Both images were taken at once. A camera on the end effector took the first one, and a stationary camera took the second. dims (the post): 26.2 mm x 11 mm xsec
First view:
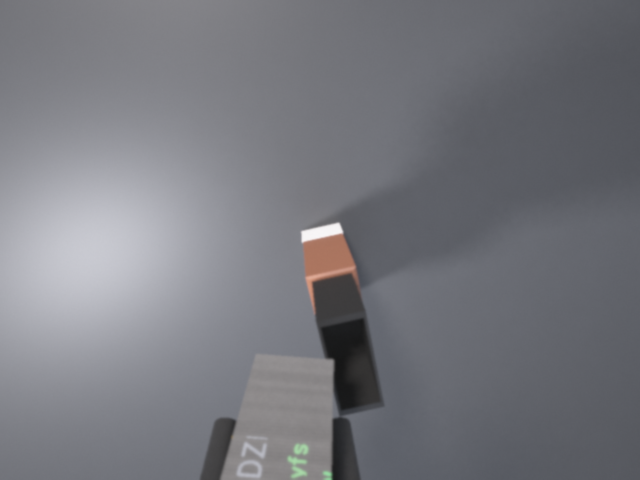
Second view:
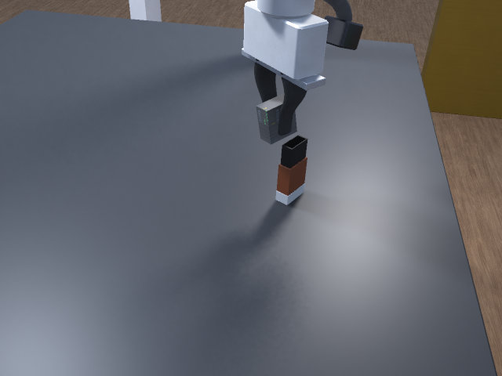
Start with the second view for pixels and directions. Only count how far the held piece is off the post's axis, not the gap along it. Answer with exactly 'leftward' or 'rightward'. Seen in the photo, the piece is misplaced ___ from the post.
leftward
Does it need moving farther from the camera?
No.
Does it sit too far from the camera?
Yes.
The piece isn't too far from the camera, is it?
Yes, it is.
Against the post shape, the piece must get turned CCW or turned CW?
CCW
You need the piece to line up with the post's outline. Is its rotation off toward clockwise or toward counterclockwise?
It's off toward clockwise.
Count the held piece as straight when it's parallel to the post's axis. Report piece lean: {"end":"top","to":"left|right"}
{"end":"top","to":"left"}
